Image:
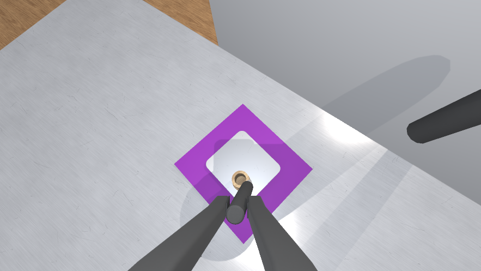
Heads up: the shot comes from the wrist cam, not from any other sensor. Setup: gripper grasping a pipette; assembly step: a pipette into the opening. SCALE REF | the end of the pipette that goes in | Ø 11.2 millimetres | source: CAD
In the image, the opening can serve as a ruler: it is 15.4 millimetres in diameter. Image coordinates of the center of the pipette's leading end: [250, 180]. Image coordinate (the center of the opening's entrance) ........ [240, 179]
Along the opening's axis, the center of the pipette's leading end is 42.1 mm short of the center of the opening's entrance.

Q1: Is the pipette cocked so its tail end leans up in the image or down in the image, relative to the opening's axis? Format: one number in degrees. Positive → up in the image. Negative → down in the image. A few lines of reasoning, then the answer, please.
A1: Tip at [250, 180]
50 mm back along its center line: [245, 191]
If it were straight, that would be at [249, 174]
The difference has a component of 16.9 px down in the image
At about 1.16 px/mm, that's 16.9 / 1.16 = 14.6 mm
Its tail end leans asin(14.6 / 50) = 17° that way, so its tip points up in the image
Answer: -17
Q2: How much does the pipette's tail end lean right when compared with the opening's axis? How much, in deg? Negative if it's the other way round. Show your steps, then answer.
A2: Tip at [250, 180]
50 mm back along its center line: [245, 191]
If it were straight, that would be at [249, 174]
The difference has a component of 4.7 px left
At about 1.14 px/mm, that's 4.7 / 1.14 = 4.1 mm
Its tail end leans asin(4.1 / 50) = 5° that way, so its tip points right
Answer: -5
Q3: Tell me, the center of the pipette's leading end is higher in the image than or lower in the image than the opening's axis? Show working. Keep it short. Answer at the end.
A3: Tip at [250, 180], opening at [240, 179]
Gap along the axis ≈ 42.1 mm
Pushed straight in, it lands at [250, 183]
Its miss has a component of 4.5 px down in the image
Scale that way ≈ 0.78 px/mm
Offset = 4.5 / 0.78 = 5.8 mm
Answer: lower
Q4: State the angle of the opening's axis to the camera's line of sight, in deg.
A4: 7°
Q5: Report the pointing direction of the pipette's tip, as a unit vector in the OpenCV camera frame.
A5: [0.08, 0.02, 1.00]
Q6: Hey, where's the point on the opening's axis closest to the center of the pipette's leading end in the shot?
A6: [238, 175]
